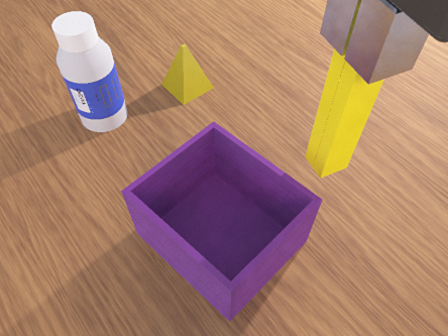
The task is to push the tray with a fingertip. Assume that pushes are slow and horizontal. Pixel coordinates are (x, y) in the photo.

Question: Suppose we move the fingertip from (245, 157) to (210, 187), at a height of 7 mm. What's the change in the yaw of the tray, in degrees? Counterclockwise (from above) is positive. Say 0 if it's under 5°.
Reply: 19
